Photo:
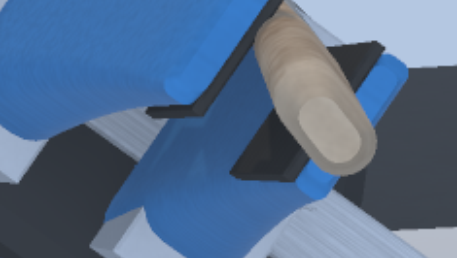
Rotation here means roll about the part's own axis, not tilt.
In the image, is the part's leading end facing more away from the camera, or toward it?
toward

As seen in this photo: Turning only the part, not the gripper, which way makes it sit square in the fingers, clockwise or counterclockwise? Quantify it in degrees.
counterclockwise, 15 deg

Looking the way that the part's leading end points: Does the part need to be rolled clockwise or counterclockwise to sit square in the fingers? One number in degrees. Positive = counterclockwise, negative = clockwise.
-15

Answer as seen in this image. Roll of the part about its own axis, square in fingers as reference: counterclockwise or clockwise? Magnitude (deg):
clockwise, 15 deg
